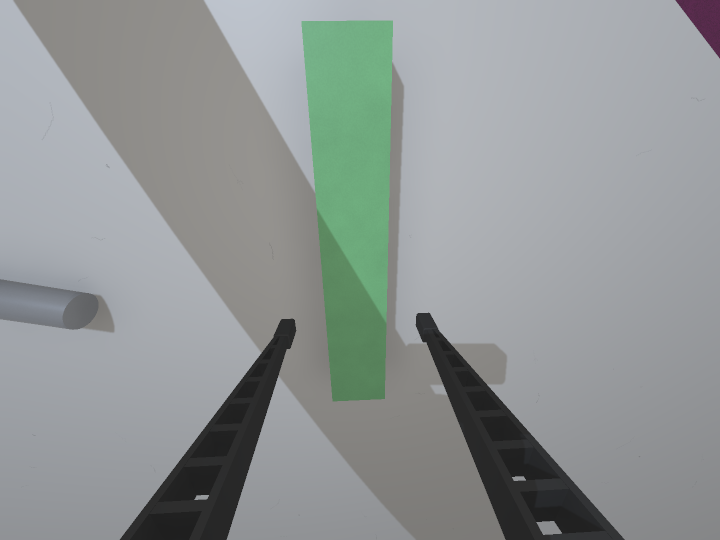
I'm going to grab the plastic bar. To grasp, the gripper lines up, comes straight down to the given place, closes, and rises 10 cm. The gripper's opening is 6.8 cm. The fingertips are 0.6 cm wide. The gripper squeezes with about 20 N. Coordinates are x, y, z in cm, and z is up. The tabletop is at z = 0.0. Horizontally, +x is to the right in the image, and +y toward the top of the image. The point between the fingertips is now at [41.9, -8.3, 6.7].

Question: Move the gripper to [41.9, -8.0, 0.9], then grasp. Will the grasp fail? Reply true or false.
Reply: false

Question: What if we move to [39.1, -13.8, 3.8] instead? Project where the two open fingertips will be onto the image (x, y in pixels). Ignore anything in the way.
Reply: [272, 364] and [363, 360]

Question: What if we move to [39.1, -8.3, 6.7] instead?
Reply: [244, 326] and [365, 320]
